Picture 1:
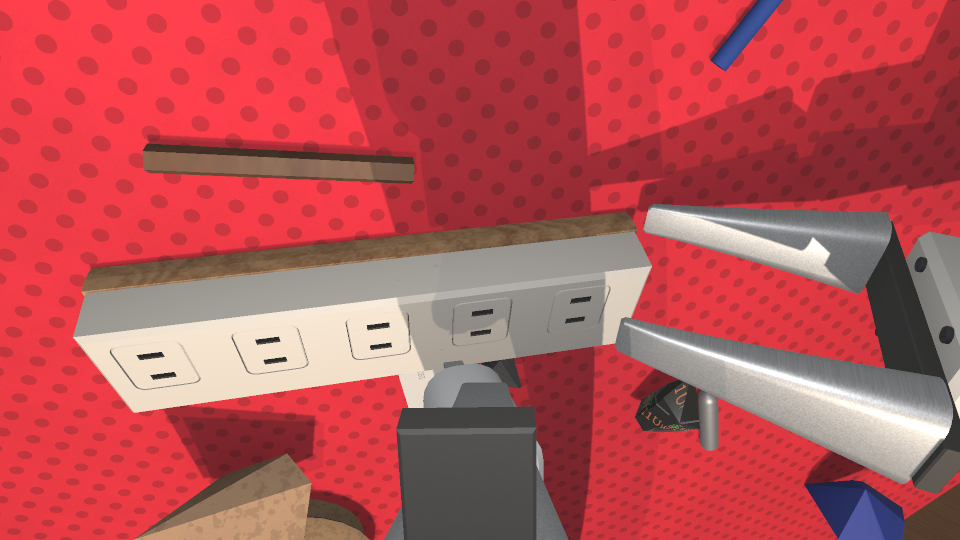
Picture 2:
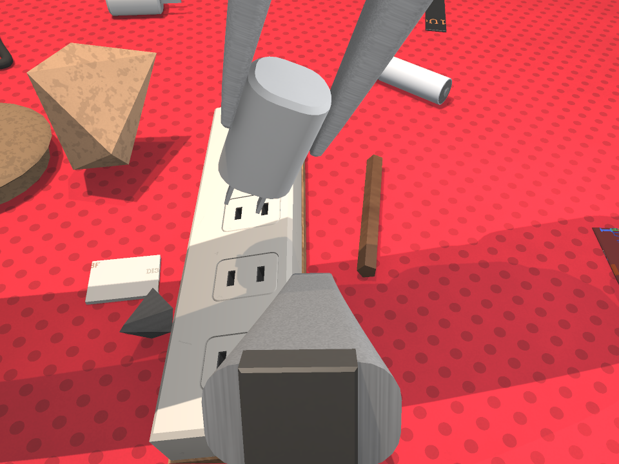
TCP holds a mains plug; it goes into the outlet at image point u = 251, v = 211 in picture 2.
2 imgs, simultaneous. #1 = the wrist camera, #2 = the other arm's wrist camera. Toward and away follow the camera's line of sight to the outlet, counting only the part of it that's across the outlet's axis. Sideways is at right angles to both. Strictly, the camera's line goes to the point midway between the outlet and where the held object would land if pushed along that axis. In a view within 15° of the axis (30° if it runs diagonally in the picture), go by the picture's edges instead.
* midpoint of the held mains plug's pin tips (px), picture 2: [242, 204]
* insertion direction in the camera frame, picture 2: [0.21, 0.67, 0.72]

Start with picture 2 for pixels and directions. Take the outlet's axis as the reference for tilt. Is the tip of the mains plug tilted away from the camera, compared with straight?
Yes

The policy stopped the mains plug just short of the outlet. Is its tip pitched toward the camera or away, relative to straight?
Its tip is pitched away from the camera.
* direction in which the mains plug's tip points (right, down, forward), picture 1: [-0.22, -0.26, 0.94]
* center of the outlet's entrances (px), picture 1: [379, 336]
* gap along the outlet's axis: 25.8 mm
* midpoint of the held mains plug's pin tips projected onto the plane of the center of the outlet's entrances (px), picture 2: [260, 246]

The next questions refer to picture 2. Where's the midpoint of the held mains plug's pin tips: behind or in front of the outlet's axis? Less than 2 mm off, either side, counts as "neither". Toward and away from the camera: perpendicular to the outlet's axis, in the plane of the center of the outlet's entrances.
in front

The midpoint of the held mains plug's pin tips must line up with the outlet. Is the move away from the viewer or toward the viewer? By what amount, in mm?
23.4 mm away
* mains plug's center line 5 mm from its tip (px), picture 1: [456, 386]

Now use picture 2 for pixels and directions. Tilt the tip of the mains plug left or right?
Right

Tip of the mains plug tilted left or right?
Left
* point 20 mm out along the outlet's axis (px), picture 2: [238, 179]
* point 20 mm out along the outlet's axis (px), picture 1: [384, 383]

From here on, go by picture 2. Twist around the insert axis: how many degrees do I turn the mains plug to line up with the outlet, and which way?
3°, counterclockwise

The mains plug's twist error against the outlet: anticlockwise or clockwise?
The twist error is clockwise.
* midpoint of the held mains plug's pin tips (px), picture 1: [453, 380]
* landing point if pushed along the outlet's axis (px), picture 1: [441, 319]
